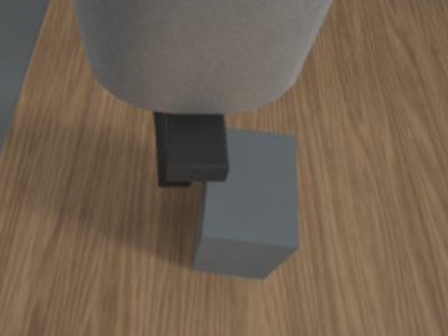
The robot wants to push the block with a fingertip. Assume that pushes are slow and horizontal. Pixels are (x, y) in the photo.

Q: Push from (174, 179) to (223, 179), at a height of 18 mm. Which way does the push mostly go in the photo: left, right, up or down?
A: right

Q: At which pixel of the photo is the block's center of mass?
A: (239, 208)

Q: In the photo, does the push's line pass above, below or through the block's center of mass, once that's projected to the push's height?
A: Above it

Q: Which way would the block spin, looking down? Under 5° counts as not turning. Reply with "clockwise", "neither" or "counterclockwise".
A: clockwise
